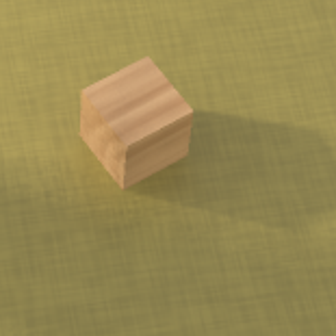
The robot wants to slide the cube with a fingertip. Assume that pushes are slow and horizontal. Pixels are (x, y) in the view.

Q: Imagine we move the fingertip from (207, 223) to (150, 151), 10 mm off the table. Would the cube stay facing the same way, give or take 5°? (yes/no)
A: yes
